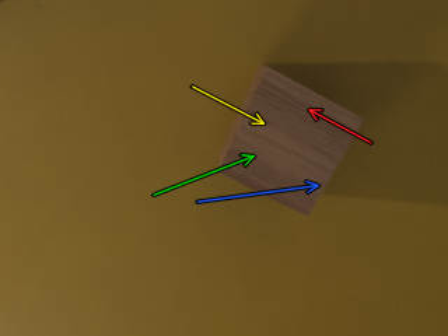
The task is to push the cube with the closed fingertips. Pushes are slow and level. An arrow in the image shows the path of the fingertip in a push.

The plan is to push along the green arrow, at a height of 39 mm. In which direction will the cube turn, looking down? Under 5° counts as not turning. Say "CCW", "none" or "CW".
none
